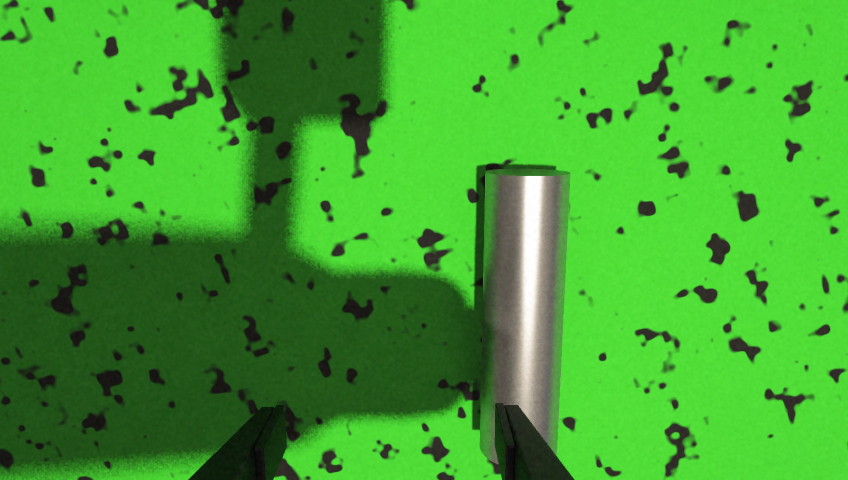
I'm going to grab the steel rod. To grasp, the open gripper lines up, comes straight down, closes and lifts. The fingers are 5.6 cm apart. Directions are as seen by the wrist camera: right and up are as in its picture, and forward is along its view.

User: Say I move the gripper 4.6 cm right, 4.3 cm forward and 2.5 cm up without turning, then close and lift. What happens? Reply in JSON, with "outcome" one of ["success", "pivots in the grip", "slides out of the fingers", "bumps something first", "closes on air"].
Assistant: {"outcome": "success"}
